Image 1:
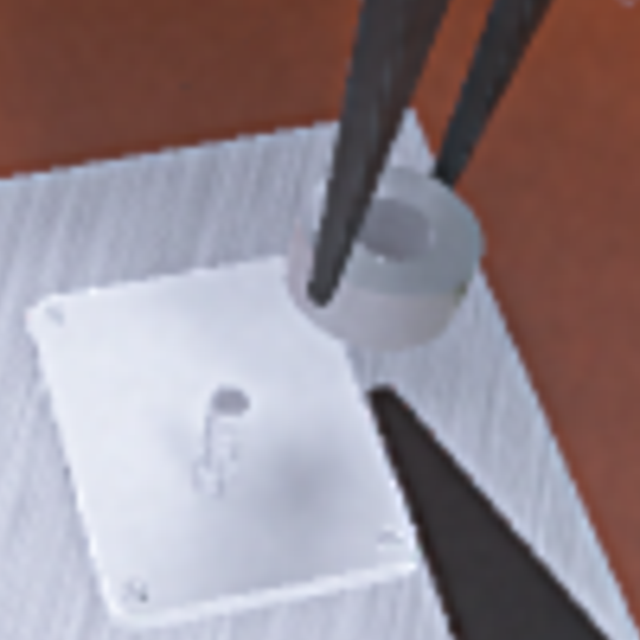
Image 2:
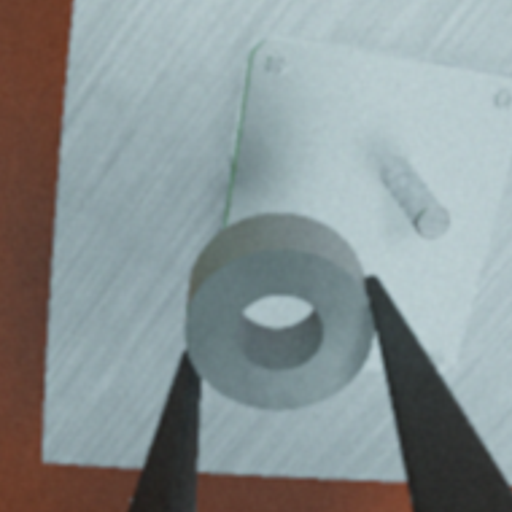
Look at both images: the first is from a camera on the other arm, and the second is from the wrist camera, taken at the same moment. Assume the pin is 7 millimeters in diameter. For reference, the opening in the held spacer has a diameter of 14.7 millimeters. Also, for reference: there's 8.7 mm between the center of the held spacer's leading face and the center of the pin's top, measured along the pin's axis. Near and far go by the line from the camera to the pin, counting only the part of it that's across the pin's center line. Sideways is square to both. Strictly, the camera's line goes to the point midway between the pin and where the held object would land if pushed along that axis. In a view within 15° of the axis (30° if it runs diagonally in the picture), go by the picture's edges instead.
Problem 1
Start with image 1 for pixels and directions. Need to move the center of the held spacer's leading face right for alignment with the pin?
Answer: No
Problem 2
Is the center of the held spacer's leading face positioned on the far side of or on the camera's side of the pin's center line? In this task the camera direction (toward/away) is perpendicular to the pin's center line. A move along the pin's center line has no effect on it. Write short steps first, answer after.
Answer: Image 1: leading end at [371, 284], pin at [229, 400]
Image 2: leading end at [277, 292], pin at [433, 222]
Let g be the gap along the axis, d the offset away from image 1's camera, and s the offset to the right in image 1
s ≈ 18.9 mm
In image 1 it looks 25.3 mm out along the axis: 0.56 g + 0.83 d - 0.04 s = 25.3
In image 2 it looks -29.5 mm across the axis (right is positive): -0.97 d - 0.24 s = -29.5
Solving: g = 8.4 mm, d = 25.7 mm
Final answer: Far side
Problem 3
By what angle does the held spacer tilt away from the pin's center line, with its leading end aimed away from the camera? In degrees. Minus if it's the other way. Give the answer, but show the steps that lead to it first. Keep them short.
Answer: If it were straight, the held spacer would be seen about 39° from end-on
It's seen about 45° from end-on
Its tail end leans 45 - 39 = 6° away from the camera, so its leading end points towards the camera
Final answer: -6
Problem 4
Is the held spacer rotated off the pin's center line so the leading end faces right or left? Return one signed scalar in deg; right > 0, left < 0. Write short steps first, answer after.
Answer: Leading end at [371, 284]
10 mm back along its center line: [386, 245]
If it were straight, that would be at [382, 249]
The difference has a component of 2.9 px right
At about 5.81 px/mm, that's 2.9 / 5.81 = 0.5 mm
Its tail end leans asin(0.5 / 10) = 3° that way, so its leading end points left
Final answer: -3
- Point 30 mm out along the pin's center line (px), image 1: [252, 298]
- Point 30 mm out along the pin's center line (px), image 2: [485, 294]
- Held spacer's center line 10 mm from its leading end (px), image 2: [279, 321]
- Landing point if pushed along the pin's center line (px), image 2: [270, 271]
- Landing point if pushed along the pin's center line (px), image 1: [362, 313]
